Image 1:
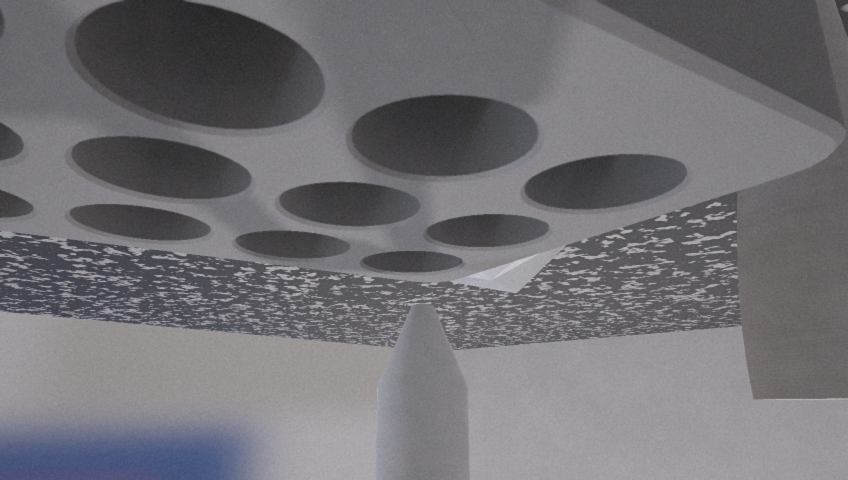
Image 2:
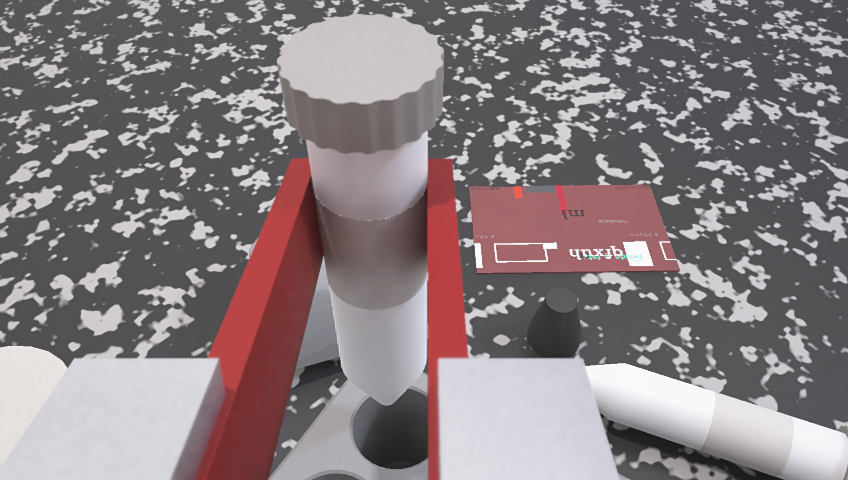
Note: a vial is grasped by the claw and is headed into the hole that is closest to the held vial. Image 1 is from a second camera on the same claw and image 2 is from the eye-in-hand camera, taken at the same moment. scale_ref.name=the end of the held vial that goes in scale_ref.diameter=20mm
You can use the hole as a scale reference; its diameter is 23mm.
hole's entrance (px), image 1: (412, 264)
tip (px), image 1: (422, 305)
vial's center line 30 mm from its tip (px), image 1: (422, 444)
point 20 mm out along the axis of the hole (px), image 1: (411, 353)
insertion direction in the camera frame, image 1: [0.00, -0.96, 0.29]
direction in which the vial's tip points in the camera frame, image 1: [0.00, -0.96, 0.29]
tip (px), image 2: (386, 396)
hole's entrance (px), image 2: (397, 425)
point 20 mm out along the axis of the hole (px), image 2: (394, 382)
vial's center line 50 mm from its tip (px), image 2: (376, 263)
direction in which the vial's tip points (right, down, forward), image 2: [0.00, 0.70, 0.72]
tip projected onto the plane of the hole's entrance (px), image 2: (388, 415)
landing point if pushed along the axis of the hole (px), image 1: (422, 267)
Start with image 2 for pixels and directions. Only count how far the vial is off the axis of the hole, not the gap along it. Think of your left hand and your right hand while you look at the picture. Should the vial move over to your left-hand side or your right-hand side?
It should move over to the right-hand side.
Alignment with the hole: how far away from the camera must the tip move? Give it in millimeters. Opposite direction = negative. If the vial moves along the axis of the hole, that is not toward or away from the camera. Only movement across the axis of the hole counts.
-3.1
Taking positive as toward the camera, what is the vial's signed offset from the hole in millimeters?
-3.1 mm
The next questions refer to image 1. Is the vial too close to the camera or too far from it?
Too far
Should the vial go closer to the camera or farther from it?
Closer
